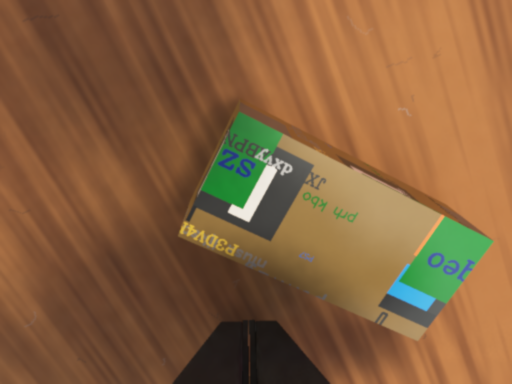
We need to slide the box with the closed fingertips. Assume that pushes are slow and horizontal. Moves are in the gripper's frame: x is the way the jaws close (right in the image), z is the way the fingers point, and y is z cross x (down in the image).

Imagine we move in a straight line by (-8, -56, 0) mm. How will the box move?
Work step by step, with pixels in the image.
The push goes from (248, 334) to (211, 140).
In the image, it goes mostly up.
The center of mass is at (328, 218). Projected to the push's height, it's at (323, 208).
The push's line passes left of the center of mass.
Pushing up, left of the center of mass, turns it clockwise.
Answer: It slides, and turns clockwise by about 40° (seen from above).
